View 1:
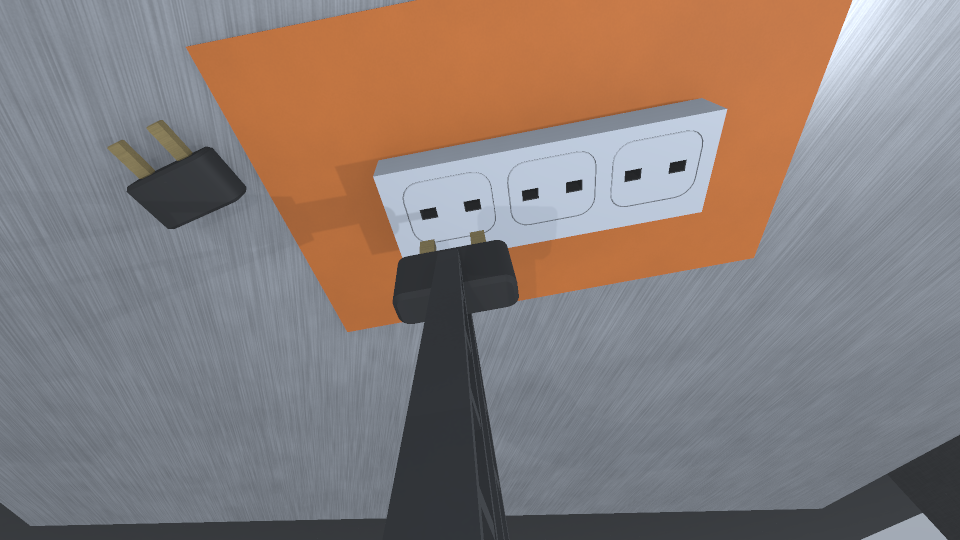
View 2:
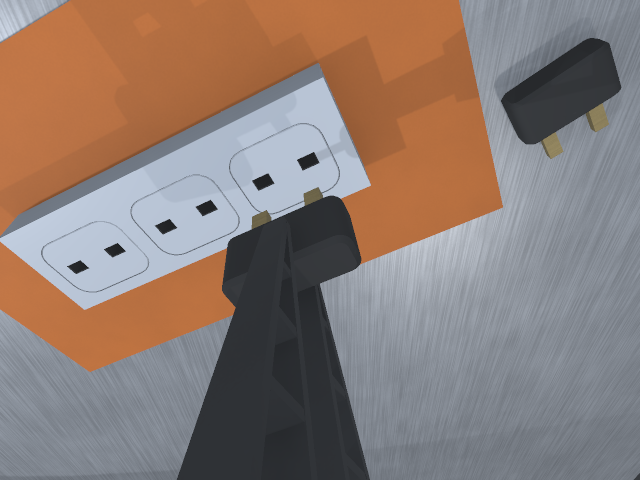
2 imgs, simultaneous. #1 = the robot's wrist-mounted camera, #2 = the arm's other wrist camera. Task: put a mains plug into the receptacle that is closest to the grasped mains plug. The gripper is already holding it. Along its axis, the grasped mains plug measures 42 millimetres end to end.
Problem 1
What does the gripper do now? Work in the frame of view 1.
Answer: It's lined up and straight, so push it straight in.
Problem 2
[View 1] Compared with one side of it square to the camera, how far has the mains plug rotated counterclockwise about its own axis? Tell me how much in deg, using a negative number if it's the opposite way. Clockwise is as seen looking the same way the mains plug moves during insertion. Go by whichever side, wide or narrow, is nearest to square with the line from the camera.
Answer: 9
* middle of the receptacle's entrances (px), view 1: (450, 209)
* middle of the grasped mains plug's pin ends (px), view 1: (452, 239)
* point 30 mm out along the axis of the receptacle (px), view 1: (453, 242)
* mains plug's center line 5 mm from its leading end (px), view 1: (453, 245)
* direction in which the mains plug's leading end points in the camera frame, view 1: [-0.09, -0.61, 0.79]
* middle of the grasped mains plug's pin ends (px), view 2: (287, 205)
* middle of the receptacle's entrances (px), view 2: (285, 171)
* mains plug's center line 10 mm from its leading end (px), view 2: (288, 219)
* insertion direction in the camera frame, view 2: [-0.09, -0.61, 0.79]
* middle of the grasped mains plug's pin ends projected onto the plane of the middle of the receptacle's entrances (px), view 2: (285, 171)
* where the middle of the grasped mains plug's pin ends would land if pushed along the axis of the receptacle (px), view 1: (450, 209)
